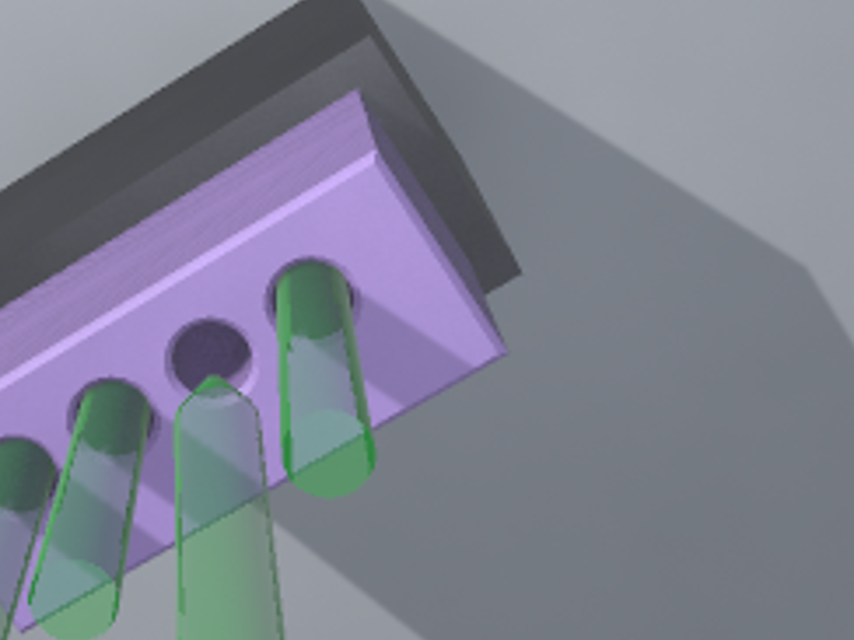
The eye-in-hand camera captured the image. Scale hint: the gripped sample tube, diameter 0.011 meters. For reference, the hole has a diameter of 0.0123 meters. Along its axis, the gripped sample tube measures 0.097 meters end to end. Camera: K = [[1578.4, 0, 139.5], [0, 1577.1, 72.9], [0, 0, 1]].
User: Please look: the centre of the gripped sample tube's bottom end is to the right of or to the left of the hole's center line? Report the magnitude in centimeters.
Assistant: 0.1 cm right
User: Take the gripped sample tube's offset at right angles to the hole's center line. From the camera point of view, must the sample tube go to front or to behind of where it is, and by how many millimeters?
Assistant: To behind, 9 mm
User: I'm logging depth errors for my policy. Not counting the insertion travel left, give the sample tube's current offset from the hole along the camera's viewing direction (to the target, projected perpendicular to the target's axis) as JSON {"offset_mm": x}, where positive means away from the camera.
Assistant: {"offset_mm": -9}
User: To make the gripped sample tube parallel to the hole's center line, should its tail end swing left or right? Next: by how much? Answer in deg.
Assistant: 4.1 deg left
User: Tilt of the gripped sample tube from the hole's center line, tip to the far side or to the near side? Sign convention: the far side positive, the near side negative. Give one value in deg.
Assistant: -8.3
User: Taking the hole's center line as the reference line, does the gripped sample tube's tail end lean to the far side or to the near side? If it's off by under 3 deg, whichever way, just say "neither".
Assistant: far side
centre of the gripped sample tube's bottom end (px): (214, 384)
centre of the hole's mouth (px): (211, 362)
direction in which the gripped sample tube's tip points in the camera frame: [0.01, -0.33, 0.94]
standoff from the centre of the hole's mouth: 3.0 cm
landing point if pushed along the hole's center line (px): (219, 308)
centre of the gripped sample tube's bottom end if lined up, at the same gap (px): (205, 445)
